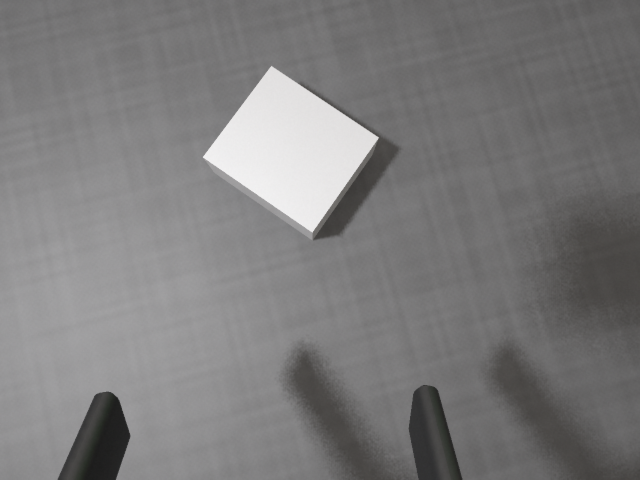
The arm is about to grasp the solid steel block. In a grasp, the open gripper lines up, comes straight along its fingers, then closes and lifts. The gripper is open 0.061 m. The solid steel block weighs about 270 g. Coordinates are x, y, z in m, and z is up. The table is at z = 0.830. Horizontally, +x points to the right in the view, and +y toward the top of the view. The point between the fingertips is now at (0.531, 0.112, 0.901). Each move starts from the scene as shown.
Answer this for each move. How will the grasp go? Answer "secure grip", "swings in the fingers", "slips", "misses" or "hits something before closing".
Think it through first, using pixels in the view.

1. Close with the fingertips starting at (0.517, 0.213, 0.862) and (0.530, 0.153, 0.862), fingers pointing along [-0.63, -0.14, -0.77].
Open fingertips: (239, 57) and (277, 243)
Their height above the table: 0.032 m
Way in: clear.
Between the pads: nothing. They close 0.009 m short of it.
Answer: misses

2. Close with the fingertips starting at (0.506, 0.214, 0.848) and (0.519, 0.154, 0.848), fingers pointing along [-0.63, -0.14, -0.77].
Open fingertips: (212, 74) and (246, 245)
Their height above the table: 0.018 m
Way in: clear.
The fingers overlap it by 0.009 m from their tips.
They meet a corner or a slope.
That's too steep for friction to hold.
Answer: slips

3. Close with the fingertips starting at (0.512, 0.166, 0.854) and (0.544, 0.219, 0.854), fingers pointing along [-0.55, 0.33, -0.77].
Open fingertips: (223, 205) and (321, 52)
Their height above the table: 0.024 m
Way in: clear.
The fingers overlap it by 0.002 m from their tips.
They meet a corner or a slope.
That's too steep for friction to hold.
Answer: slips
